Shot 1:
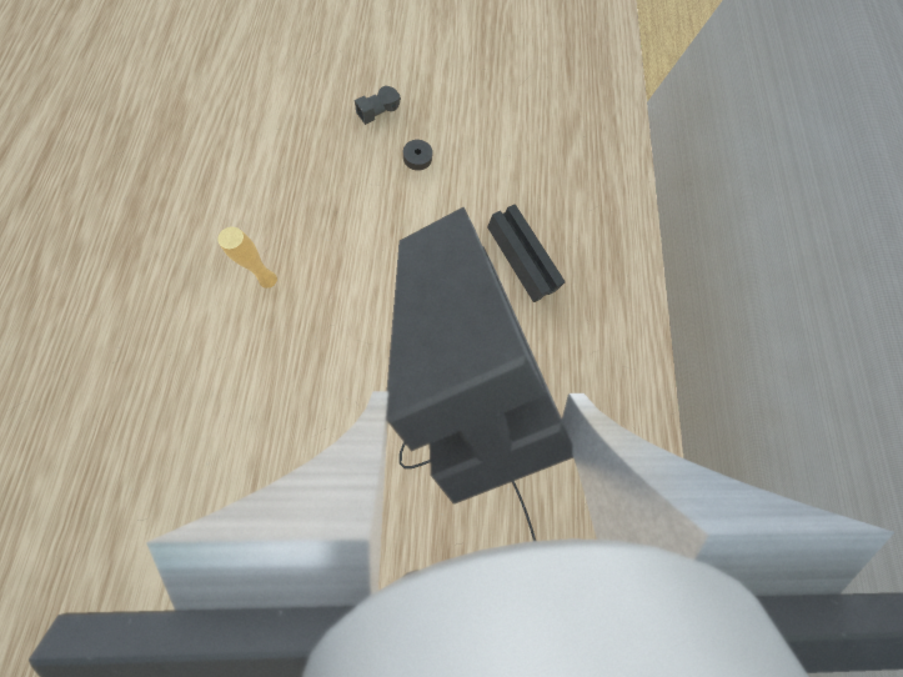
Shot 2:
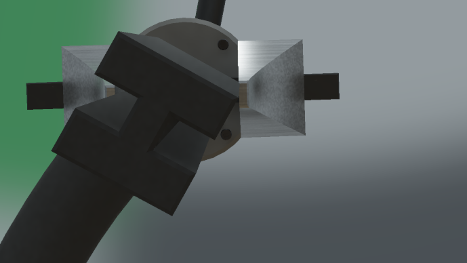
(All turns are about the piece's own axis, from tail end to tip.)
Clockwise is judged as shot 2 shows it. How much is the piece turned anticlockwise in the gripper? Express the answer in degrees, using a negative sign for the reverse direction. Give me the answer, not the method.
-31.0
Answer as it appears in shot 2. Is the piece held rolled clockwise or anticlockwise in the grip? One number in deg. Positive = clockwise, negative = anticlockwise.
31.0
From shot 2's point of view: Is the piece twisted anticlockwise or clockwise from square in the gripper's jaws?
Clockwise
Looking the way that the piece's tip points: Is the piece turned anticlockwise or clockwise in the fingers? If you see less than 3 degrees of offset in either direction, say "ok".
Anticlockwise
